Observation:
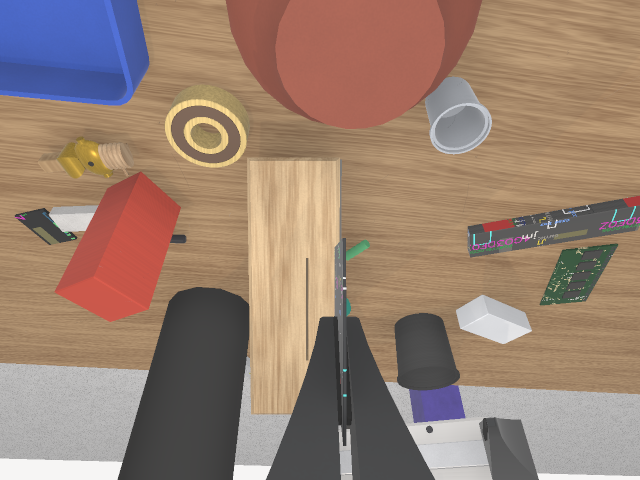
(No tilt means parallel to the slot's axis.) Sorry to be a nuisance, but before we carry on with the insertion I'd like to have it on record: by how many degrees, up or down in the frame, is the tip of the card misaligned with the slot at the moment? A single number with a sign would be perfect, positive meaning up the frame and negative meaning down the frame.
-8°

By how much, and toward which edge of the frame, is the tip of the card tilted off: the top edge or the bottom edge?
8° toward the bottom edge

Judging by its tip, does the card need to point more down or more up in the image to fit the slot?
up

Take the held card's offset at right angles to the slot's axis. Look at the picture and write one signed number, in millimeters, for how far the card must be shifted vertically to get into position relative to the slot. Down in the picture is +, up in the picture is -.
+7.5 mm

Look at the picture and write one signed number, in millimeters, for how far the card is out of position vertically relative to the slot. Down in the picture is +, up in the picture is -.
-7.5 mm

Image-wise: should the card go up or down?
Down

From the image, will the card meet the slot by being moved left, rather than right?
Yes
